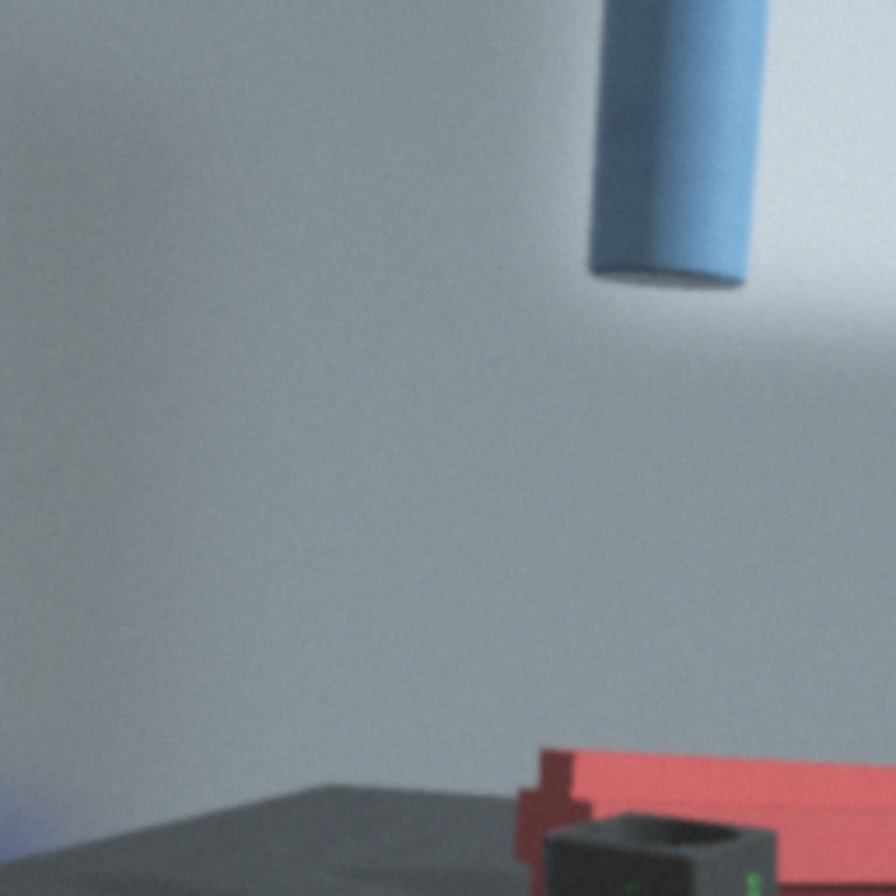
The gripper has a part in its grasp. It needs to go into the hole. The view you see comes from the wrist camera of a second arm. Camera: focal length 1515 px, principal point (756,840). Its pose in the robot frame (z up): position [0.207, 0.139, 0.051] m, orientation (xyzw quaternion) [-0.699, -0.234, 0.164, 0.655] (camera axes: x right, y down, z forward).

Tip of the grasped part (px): (665,282)
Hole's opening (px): (660,831)
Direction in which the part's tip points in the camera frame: [-0.09, 0.96, 0.25]
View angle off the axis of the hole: 78°
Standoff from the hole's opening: 58 mm
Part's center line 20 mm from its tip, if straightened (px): (662,71)
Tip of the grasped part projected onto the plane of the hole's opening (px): (674,832)
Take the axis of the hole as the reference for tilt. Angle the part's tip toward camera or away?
toward
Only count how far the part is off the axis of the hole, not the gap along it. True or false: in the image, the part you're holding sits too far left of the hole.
False
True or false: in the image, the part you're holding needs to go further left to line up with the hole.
True
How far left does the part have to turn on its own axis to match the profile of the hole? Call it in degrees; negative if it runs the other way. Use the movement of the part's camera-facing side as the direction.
-8
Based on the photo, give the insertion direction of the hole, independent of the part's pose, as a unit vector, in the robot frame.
[0.00, 0.15, -0.99]
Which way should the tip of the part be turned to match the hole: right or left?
Right
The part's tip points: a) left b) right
a
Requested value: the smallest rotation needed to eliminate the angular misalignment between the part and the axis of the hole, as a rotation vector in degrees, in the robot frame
[1, -6, -1]
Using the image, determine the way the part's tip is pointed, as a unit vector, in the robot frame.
[-0.10, 0.13, -0.99]
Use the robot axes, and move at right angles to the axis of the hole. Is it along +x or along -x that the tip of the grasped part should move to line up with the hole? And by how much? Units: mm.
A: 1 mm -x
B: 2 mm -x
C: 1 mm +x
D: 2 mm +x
B
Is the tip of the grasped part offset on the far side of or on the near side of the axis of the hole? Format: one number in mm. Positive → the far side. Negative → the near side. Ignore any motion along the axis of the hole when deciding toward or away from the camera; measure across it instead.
-1
